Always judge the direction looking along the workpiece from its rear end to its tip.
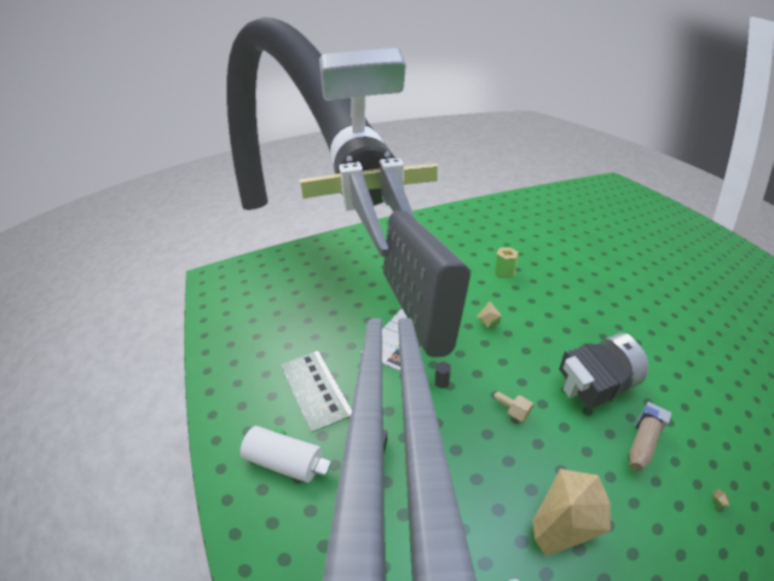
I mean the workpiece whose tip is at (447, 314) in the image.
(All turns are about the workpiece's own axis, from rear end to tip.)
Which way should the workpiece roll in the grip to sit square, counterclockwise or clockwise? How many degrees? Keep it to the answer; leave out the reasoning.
Clockwise, 12°
